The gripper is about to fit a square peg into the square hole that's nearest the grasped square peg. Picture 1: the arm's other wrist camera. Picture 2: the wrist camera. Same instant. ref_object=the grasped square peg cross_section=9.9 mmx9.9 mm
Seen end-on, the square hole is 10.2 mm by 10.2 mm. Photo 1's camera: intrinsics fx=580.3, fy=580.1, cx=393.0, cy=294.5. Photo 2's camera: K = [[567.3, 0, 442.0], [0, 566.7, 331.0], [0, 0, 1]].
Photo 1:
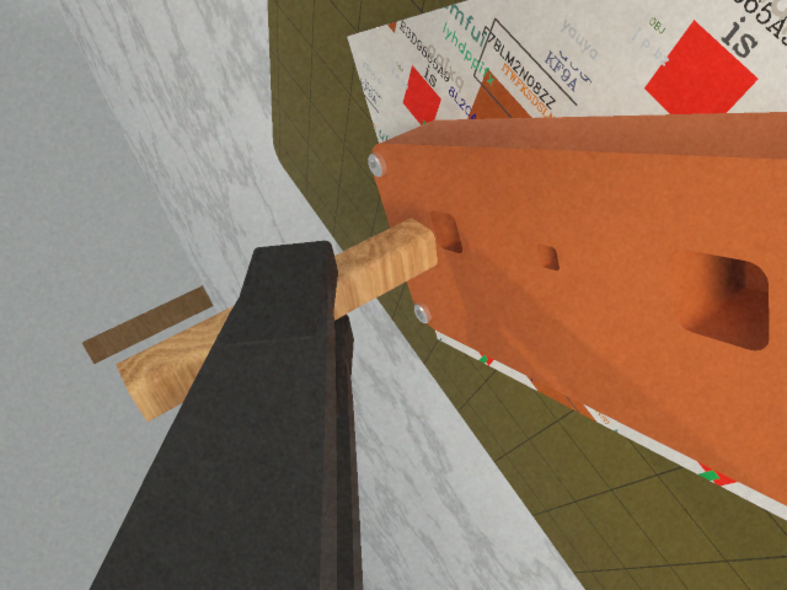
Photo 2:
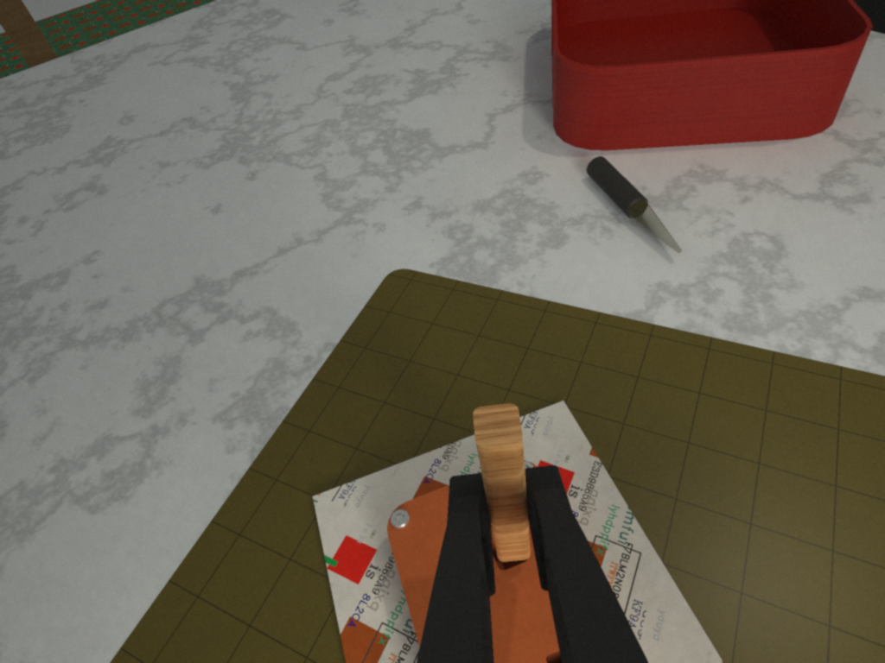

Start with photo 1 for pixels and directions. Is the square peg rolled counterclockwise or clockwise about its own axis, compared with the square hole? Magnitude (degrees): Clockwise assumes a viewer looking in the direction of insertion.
Clockwise, 17 degrees
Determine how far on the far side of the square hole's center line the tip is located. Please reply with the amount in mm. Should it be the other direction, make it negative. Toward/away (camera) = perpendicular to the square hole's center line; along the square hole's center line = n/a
-1.6
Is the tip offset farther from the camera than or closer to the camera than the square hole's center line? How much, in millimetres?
Closer, 1.6 mm
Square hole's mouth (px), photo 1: (446, 231)
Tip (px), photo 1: (422, 241)
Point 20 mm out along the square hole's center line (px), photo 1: (377, 267)
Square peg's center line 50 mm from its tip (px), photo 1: (223, 345)
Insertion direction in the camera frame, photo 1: [0.81, -0.45, 0.37]
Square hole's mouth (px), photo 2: (508, 550)
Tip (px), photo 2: (512, 544)
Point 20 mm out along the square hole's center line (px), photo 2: (505, 525)
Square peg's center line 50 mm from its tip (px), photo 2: (502, 466)
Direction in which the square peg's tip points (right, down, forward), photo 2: [0.14, 0.65, 0.75]
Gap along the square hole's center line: 7.6 mm
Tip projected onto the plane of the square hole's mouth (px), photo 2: (513, 553)
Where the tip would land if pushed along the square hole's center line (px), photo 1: (448, 228)
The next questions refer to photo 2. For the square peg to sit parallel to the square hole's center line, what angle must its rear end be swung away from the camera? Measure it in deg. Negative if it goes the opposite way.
0
